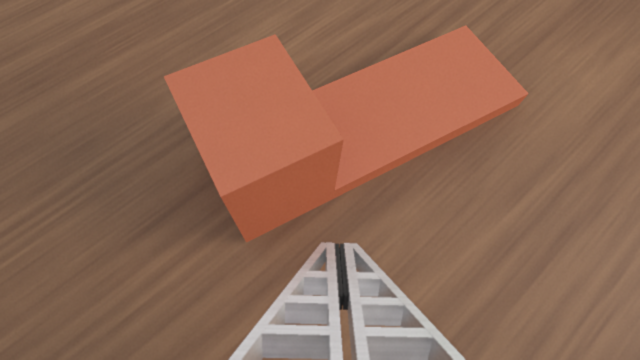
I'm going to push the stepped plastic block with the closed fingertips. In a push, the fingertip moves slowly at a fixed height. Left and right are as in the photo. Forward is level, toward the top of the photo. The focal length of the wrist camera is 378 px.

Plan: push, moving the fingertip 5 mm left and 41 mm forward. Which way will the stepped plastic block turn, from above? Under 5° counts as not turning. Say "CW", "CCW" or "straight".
straight
